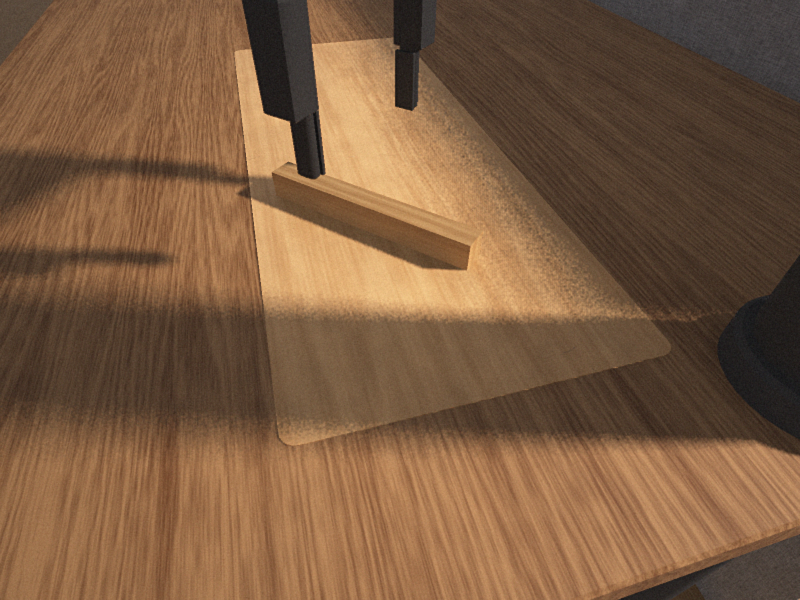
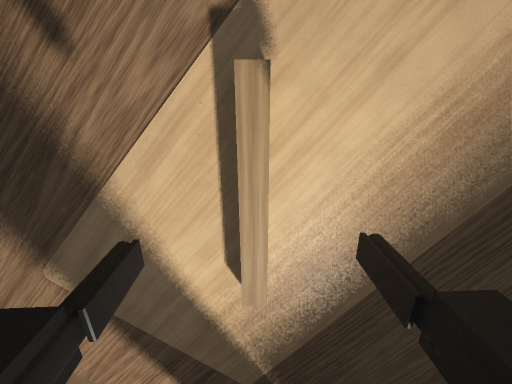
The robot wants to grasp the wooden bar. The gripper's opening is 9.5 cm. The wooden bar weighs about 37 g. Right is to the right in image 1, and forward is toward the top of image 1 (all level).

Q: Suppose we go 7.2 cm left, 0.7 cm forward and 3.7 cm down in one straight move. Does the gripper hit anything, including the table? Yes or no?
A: No
